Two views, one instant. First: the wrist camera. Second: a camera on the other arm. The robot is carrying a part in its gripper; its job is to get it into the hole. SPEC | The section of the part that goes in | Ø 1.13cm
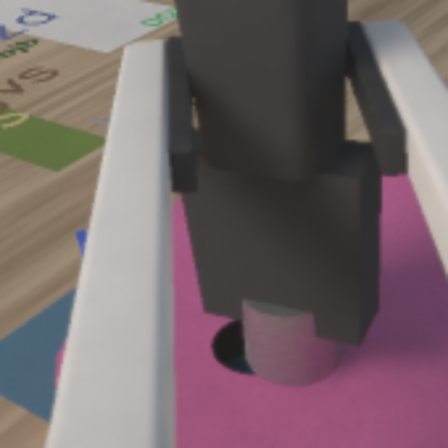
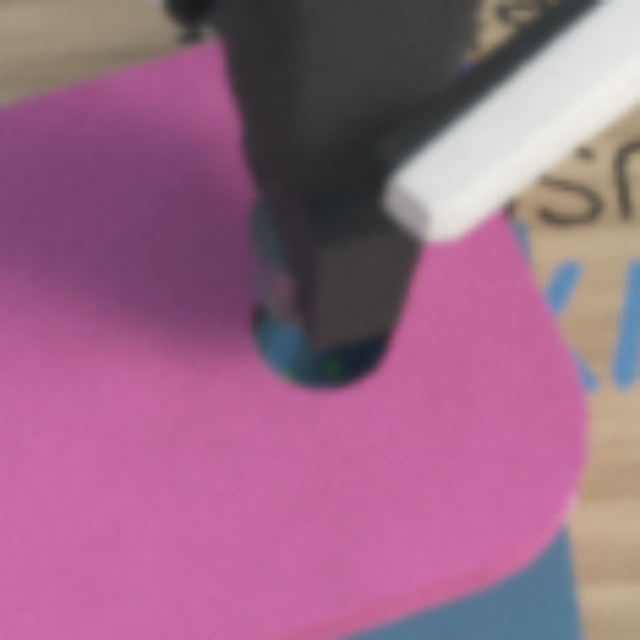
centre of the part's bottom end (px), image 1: (294, 355)
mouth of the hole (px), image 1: (259, 343)
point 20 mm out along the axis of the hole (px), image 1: (245, 187)
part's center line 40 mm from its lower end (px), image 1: (266, 28)
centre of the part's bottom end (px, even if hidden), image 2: (315, 273)
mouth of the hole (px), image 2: (322, 327)
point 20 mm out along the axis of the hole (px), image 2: (333, 206)
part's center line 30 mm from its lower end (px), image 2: (332, 78)
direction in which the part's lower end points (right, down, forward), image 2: [-0.01, 0.51, 0.86]
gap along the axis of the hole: 0 mm
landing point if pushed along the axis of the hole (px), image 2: (315, 273)
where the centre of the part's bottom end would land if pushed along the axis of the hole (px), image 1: (294, 356)
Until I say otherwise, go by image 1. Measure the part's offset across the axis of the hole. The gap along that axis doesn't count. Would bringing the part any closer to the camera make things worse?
Yes
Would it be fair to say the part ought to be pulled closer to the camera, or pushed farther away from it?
pushed
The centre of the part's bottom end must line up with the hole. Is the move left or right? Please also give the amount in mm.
left, 4 mm
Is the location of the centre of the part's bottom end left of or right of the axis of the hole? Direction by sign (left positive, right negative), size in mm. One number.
-4
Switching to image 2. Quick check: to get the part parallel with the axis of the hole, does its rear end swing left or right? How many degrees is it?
0 degrees
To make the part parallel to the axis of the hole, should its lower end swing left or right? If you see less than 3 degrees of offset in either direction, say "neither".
neither
